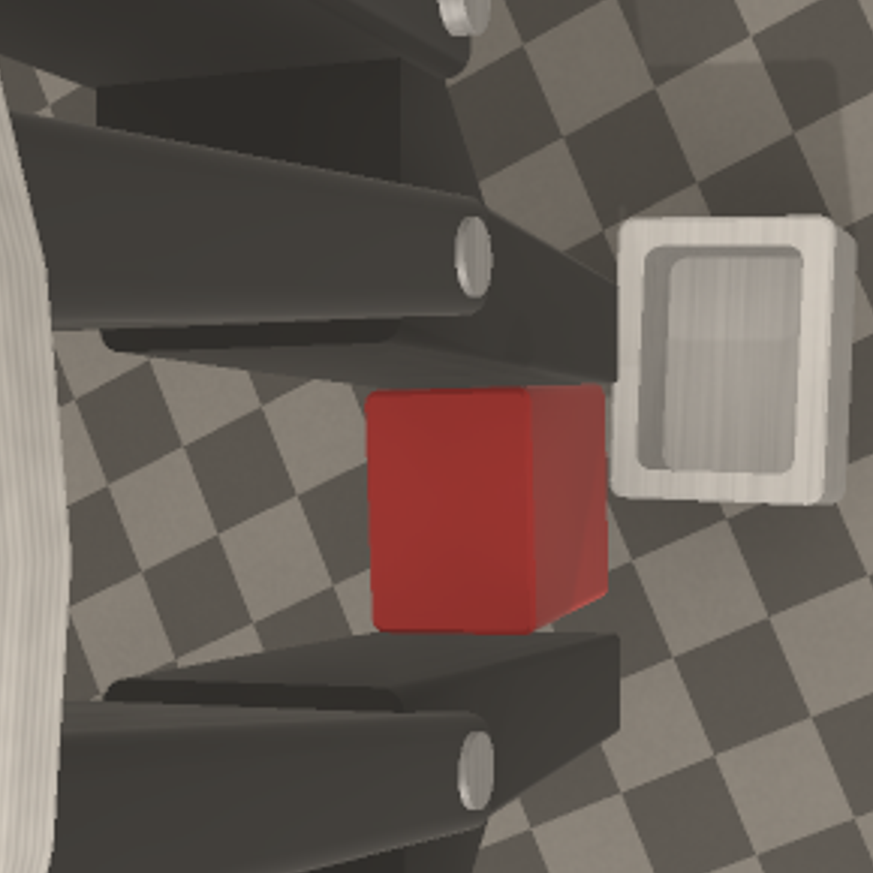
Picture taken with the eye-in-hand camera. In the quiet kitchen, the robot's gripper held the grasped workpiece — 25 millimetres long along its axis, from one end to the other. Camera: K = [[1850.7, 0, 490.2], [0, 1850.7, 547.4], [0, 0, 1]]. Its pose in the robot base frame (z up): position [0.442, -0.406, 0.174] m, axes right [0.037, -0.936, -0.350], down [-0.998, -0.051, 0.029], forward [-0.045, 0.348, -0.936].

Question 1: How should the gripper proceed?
Swing the grasped workpiece's back end 3° toward the top of the picture and 4° away from the viewer, pivoting on its leading end. Roll it 3° clockwise, as seen from its back end. Move the grasped workpiece 13.7 mm toward the top of the picture and 14.8 mm toward the viewer. Then push it straight in.
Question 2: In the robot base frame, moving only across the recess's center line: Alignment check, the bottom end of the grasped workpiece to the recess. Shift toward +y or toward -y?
-y
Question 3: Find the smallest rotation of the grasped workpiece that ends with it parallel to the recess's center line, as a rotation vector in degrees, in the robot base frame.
[-3, 4, 0]
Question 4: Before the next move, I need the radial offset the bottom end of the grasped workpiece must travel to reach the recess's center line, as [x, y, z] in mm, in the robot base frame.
[12.4, -15.9, 0.0]
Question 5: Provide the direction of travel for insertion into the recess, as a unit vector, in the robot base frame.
[0.00, 0.00, -1.00]
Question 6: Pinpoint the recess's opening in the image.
(718, 359)
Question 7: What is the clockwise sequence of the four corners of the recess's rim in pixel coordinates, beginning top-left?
(644, 246), (804, 245), (793, 474), (635, 469)
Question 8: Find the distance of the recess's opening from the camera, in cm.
16.7 cm
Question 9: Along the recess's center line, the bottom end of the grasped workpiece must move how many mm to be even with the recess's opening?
Hard to tell when looking along the axis: about 0 to 10 mm. A look from the side would help.
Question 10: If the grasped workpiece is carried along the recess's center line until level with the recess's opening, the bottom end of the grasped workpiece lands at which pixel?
(543, 491)
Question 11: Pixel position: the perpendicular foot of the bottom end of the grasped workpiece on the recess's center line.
(711, 357)
